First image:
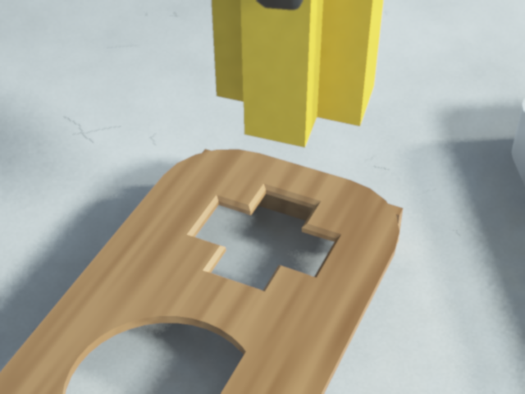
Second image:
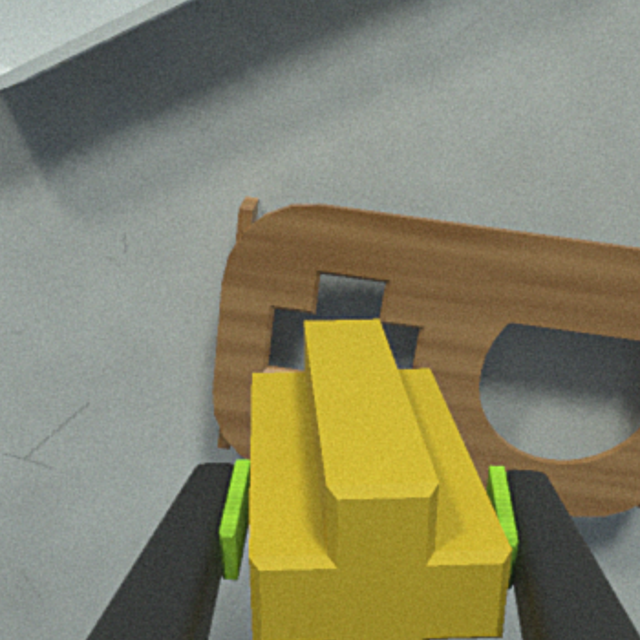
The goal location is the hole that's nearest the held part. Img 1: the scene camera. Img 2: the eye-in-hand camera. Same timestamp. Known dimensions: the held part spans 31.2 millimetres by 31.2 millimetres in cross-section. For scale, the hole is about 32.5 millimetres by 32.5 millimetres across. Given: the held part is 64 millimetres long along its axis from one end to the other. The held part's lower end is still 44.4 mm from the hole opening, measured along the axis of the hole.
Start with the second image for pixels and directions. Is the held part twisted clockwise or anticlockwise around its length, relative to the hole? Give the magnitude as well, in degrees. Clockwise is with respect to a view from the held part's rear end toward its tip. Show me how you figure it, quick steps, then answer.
Across its tip, its midline runs from (260, 404) to (420, 400)
Matched to the hole, that would run from (260, 394) to (419, 410)
So it's rolled about 8° anticlockwise
Answer: 8° anticlockwise

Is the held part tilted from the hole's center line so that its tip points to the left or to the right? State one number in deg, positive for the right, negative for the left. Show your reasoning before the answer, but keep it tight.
Tip at (340, 402)
50 mm back along its center line: (368, 545)
If it were straight, that would be at (326, 554)
The difference has a component of 41.1 px to the right
At about 7.51 px/mm, that's 41.1 / 7.51 = 5.5 mm
Its rear end leans asin(5.5 / 50) = 6° that way, so its tip points to the left
Answer: -6

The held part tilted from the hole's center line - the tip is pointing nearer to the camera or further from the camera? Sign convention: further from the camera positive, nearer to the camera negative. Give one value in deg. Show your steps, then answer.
If it were straight, the held part would be seen about 24° from end-on
It's seen about 23° from end-on
Its rear end leans 24 - 23 = 1° nearer to the camera, so its tip points further from the camera
Answer: 1

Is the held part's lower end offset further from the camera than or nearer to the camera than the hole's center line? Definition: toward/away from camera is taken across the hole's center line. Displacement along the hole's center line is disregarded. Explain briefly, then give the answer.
The second image: tip at (340, 402), hole at (342, 350)
The first image: tip at (295, 95), hole at (264, 234)
Let g be the gap along the axis, d the offset away from the second image's camera, and s the offset to the right in the second image
s ≈ 0.6 mm
In the second image it looks 9.2 mm out along the axis: 0.36 g + 0.93 d = 9.2
In the first image it looks 29.6 mm out along the axis: 0.72 g + 0.26 d - 0.65 s = 29.6
Solving: g = 44.3 mm, d = -7.2 mm
Answer: nearer

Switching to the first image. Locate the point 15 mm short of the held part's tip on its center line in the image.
(297, 40)

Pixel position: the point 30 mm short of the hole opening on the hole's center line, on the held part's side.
(264, 138)

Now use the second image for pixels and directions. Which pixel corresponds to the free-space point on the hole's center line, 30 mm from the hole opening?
(336, 405)

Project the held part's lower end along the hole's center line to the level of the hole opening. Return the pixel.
(347, 319)

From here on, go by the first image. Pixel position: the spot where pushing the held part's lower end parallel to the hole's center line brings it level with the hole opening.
(290, 243)

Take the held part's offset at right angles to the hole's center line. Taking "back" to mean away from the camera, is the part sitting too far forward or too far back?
too far forward

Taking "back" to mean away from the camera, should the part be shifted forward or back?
back
